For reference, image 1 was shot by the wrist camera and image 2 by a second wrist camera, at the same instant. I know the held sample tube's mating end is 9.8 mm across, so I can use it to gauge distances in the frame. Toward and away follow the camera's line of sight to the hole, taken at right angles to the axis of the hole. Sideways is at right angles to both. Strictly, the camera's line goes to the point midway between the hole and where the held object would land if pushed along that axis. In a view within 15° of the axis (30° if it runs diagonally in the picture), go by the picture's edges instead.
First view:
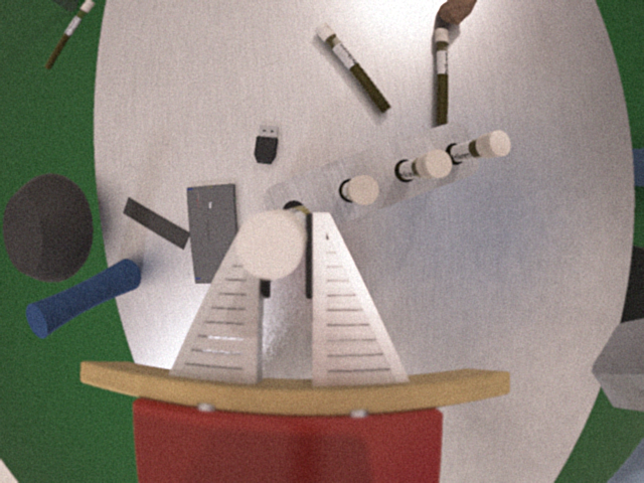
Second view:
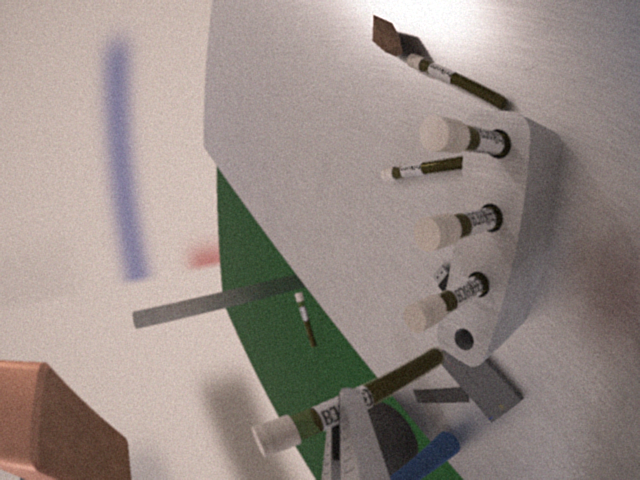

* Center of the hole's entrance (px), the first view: (293, 212)
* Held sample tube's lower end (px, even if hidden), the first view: (300, 216)
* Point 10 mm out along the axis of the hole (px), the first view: (292, 213)
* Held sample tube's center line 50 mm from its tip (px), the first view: (290, 226)
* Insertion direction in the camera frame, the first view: [0.00, -0.18, 0.98]
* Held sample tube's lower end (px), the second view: (438, 355)
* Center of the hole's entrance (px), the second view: (463, 339)
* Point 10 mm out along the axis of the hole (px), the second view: (453, 347)
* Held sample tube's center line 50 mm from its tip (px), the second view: (351, 403)
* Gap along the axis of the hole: 27.1 mm
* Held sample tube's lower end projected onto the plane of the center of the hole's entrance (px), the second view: (468, 333)
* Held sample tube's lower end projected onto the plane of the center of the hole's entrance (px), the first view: (303, 212)
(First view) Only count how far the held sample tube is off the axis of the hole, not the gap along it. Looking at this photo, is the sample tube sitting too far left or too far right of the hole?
It's sitting too far right.
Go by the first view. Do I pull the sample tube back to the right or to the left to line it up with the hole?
left
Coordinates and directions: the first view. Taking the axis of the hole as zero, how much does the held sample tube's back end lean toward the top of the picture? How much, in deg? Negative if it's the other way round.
1
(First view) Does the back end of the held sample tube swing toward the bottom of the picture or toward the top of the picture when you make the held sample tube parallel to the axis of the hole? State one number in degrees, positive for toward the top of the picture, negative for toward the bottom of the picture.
-1
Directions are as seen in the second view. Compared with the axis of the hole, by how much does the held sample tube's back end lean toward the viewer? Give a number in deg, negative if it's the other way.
0
